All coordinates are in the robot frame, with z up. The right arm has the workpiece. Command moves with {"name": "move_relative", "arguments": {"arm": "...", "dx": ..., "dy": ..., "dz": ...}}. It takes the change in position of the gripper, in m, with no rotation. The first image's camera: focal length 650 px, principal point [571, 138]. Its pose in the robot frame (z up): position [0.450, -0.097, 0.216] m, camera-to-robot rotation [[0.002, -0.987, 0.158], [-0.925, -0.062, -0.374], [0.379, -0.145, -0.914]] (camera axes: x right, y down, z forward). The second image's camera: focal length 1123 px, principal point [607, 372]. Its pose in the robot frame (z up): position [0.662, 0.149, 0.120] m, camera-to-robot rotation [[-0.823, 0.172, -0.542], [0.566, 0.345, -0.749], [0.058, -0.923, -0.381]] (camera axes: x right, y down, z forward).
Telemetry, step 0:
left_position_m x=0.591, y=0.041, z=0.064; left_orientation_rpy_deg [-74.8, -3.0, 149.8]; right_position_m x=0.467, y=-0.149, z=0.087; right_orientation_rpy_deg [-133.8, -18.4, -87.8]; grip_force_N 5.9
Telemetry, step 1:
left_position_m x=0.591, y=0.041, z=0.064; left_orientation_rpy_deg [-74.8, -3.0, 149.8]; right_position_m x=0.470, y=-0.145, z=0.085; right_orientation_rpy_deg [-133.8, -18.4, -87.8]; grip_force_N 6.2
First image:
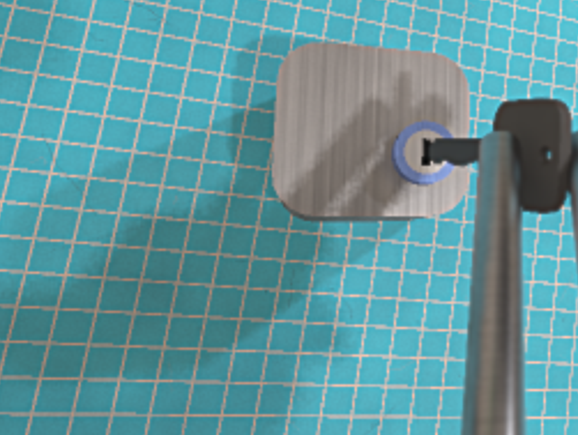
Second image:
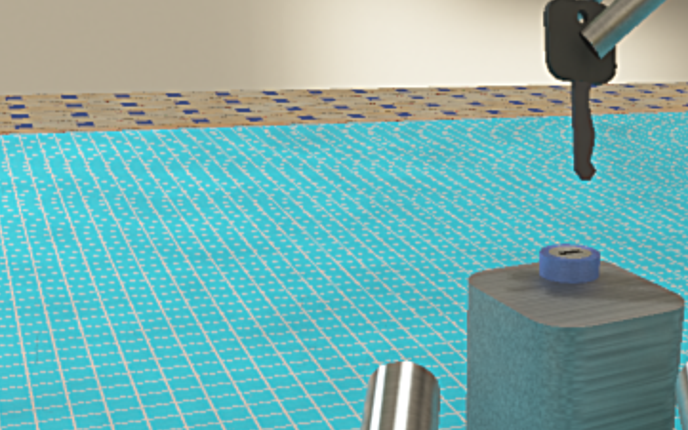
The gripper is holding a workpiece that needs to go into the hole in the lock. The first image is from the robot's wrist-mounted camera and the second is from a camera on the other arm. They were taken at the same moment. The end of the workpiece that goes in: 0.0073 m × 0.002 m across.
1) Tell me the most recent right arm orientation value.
[-133.8, -18.4, -87.8]

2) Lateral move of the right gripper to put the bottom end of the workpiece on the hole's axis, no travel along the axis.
{"name": "move_relative", "arguments": {"arm": "right", "dx": 0.003, "dy": -0.002, "dz": 0.000}}

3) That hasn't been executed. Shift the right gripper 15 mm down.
{"name": "move_relative", "arguments": {"arm": "right", "dx": 0.000, "dy": 0.000, "dz": -0.015}}
